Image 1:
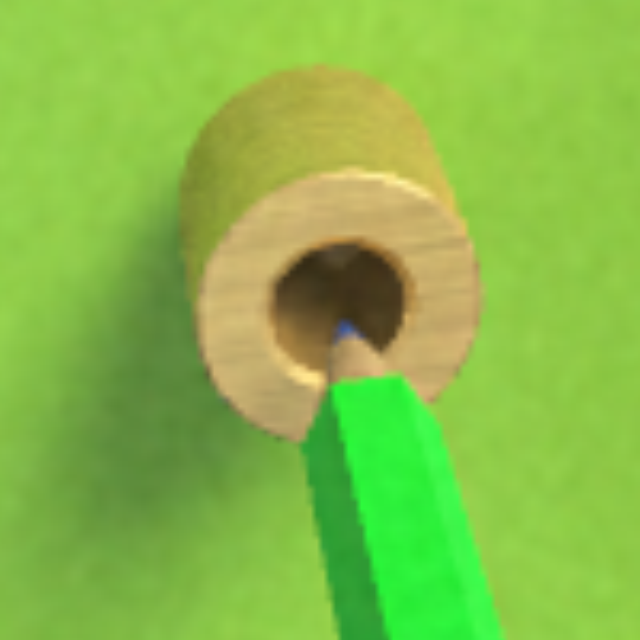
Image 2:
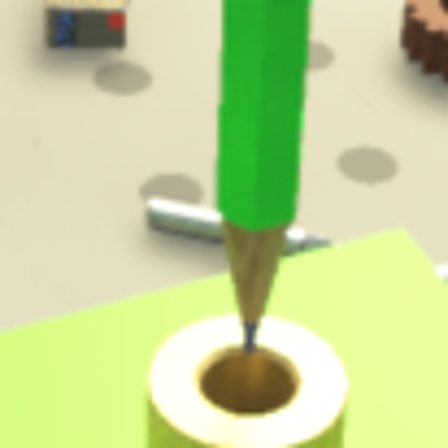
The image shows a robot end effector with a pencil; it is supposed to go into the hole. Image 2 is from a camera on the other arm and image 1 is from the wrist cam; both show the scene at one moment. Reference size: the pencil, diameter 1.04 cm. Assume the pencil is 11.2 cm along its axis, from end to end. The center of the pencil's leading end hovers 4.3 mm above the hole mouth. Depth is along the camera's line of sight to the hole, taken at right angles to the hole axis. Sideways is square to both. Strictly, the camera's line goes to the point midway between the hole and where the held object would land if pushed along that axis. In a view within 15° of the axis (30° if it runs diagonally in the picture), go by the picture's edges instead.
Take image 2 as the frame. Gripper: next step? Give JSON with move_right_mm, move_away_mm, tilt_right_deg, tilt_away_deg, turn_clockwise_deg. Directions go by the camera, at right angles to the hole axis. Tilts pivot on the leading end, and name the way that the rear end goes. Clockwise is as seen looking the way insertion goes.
{"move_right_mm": 0.1, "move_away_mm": -0.2, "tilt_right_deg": 0, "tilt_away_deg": 0, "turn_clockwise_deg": 0}
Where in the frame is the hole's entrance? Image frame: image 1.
(338, 313)
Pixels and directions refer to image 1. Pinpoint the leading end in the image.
(343, 329)
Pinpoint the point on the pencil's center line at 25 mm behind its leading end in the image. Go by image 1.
(373, 452)
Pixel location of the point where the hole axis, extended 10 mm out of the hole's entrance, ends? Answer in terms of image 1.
(350, 358)
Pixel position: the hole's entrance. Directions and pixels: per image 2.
(248, 379)
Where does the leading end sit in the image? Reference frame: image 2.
(249, 350)
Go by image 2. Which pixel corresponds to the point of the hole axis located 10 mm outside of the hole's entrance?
(252, 314)
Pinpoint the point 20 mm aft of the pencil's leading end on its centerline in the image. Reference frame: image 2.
(256, 214)
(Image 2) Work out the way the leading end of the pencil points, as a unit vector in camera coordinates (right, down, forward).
[-0.04, 0.83, 0.56]
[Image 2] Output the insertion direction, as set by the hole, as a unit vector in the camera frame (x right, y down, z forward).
[-0.05, 0.83, 0.56]
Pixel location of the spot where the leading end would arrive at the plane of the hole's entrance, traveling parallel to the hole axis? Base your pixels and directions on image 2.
(247, 378)
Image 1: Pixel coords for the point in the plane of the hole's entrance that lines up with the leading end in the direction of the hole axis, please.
(338, 311)
